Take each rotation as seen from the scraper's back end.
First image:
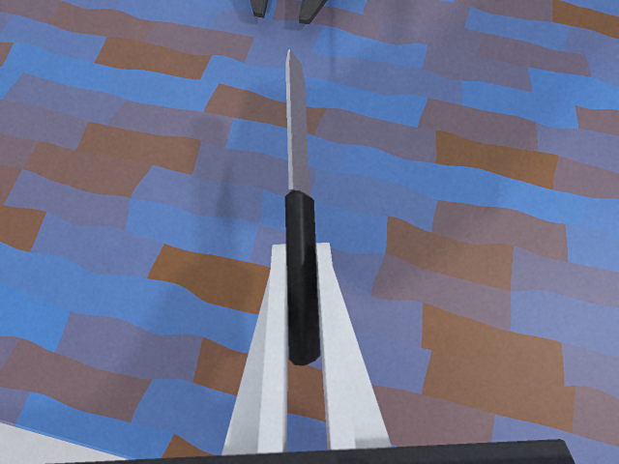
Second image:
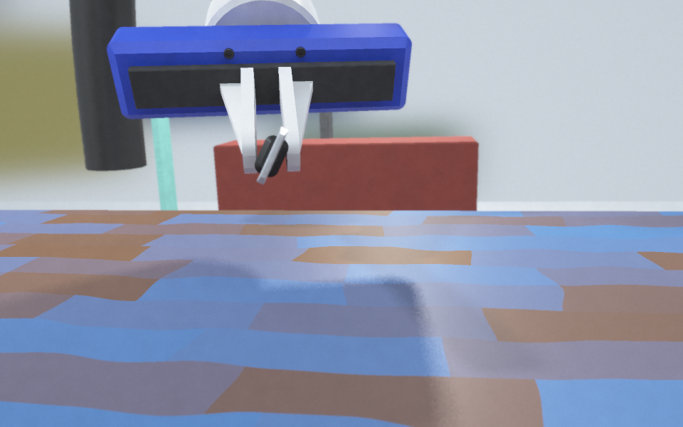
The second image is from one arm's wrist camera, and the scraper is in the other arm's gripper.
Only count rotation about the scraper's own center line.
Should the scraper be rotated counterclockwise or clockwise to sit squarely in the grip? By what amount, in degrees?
Clockwise, 28°
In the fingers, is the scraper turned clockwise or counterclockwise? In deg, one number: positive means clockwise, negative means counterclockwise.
-28
